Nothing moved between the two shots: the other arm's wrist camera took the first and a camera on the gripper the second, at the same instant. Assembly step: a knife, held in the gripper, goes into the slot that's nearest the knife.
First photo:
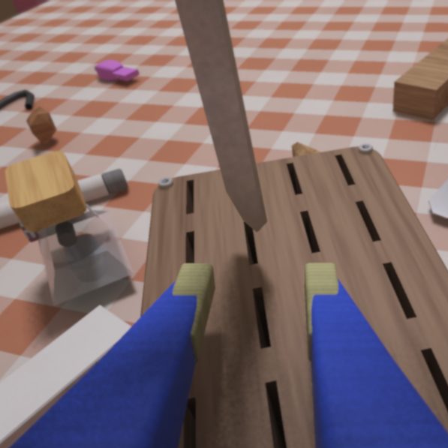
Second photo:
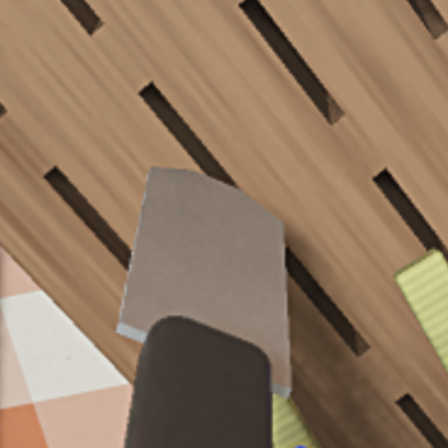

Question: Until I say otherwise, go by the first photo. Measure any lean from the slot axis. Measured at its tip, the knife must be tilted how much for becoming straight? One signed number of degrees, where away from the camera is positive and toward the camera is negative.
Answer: -1.7°
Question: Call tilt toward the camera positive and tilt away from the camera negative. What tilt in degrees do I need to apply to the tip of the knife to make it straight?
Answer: +1.7°
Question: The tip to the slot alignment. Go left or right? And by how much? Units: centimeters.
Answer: Left, 0.12 cm
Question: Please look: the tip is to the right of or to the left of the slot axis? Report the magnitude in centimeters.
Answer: Right, 0.12 cm
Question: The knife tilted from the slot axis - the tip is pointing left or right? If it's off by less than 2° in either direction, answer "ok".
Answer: ok
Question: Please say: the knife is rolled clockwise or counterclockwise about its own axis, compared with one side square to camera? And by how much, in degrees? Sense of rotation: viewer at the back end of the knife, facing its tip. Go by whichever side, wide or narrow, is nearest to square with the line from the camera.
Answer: Counterclockwise, 24.7°
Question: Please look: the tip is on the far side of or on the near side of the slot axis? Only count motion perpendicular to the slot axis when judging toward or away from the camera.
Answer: Near side
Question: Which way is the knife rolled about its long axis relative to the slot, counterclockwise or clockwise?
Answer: Counterclockwise
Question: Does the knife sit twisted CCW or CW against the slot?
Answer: It sits twisted 27.7° CCW.
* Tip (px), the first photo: (250,225)
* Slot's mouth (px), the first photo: (250,241)
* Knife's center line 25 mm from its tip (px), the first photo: (234,158)
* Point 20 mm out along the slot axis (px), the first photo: (239,193)
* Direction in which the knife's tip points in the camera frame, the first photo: [0.08, 0.68, 0.73]
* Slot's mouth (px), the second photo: (193,145)
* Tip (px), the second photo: (217,182)
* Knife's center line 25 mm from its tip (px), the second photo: (213,236)
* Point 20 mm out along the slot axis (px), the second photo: (186,180)
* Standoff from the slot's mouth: 1.07 cm
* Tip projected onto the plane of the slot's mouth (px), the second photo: (219,164)
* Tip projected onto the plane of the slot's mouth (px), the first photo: (256,250)
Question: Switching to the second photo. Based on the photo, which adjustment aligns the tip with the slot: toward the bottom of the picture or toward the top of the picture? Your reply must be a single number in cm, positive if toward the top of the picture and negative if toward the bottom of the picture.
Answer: 0.30
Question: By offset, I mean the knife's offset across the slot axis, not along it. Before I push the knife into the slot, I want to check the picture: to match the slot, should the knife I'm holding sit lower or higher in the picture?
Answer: higher
